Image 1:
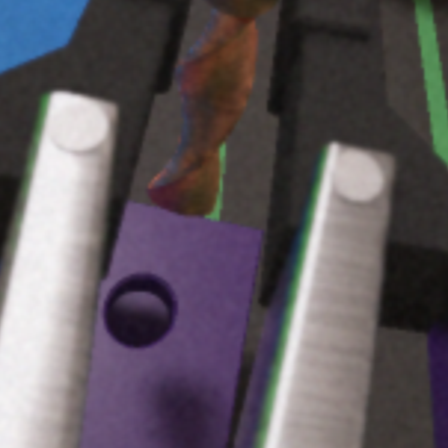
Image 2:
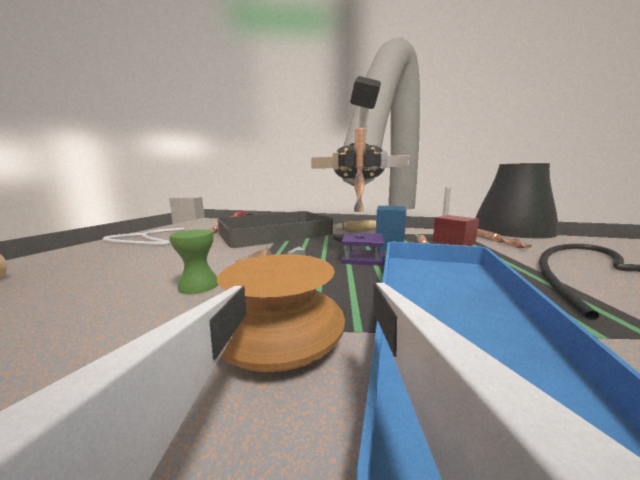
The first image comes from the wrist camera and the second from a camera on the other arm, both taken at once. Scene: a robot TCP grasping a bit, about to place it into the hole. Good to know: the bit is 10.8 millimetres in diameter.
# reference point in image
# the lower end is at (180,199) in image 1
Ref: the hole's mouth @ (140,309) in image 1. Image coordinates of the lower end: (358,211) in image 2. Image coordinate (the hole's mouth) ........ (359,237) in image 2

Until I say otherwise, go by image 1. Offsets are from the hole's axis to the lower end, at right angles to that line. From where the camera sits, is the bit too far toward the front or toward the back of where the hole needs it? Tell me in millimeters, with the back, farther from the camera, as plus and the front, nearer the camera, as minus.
+2.0 mm

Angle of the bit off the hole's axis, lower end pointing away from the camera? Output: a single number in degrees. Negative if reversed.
0

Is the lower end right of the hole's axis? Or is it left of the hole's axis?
Right
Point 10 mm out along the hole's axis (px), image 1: (149,276)
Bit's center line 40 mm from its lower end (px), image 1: (230,16)
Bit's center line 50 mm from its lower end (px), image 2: (359,162)
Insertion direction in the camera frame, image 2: [0.01, 0.97, 0.25]
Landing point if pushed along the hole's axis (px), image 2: (358,237)
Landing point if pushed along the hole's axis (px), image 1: (154,299)
